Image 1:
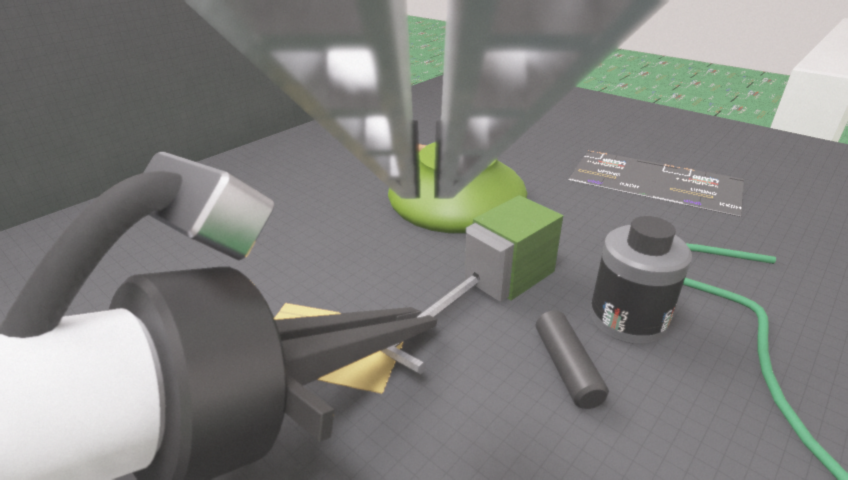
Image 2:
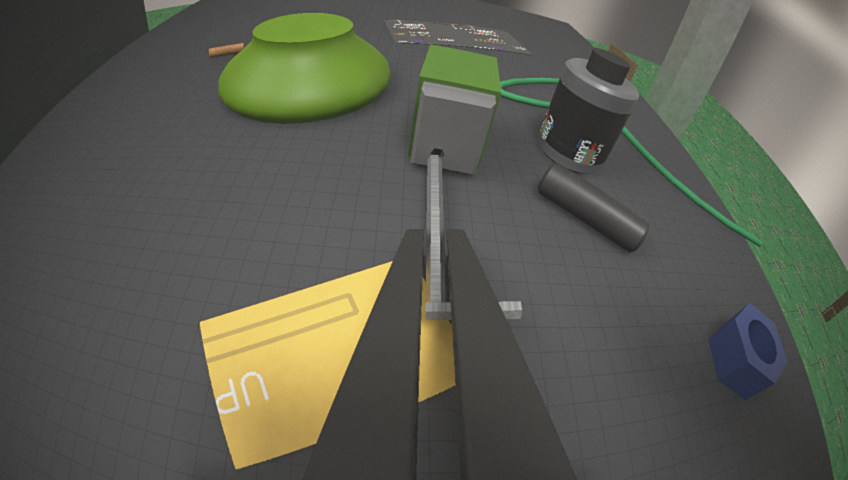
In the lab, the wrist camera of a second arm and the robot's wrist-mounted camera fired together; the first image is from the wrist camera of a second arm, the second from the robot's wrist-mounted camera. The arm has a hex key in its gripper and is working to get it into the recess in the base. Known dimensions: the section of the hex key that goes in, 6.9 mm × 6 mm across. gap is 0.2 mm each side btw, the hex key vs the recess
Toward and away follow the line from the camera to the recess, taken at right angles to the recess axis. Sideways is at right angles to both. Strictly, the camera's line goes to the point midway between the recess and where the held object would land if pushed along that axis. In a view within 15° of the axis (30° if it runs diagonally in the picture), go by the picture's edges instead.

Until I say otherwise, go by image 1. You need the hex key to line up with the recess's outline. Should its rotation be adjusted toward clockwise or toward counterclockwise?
It should be adjusted toward clockwise.
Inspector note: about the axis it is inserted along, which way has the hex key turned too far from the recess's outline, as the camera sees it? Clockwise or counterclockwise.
counterclockwise
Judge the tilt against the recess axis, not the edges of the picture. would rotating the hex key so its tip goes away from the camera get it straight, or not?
no
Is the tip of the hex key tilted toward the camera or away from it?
away
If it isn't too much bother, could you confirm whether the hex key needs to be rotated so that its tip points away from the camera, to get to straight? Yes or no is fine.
No
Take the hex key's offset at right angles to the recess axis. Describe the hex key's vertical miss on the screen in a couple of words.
Too far down
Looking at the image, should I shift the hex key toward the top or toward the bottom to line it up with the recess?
Shift it toward the top of the image.
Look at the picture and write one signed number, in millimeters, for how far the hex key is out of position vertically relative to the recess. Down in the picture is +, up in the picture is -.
+1.3 mm
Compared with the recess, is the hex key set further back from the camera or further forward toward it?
Further back
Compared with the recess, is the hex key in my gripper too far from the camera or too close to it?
It's too far from the camera.
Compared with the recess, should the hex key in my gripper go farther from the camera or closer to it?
It should go closer to the camera.
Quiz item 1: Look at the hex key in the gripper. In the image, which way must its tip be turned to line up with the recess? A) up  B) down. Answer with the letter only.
B
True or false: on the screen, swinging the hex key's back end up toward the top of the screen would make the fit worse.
False
